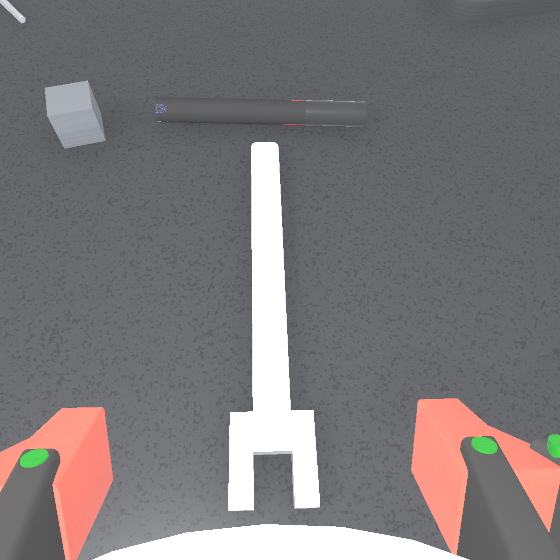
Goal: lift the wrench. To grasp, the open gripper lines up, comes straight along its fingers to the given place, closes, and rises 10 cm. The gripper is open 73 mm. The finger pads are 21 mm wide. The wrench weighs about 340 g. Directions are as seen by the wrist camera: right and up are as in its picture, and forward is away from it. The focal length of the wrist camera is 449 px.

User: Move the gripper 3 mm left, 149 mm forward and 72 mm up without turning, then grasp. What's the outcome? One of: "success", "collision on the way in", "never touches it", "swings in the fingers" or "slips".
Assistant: success

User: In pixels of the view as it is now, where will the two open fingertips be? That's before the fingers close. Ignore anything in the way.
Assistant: (202, 221) and (330, 220)

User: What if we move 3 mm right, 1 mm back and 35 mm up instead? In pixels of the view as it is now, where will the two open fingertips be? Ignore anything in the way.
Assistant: (117, 298) and (426, 294)

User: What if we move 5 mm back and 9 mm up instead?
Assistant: (98, 415) and (420, 407)
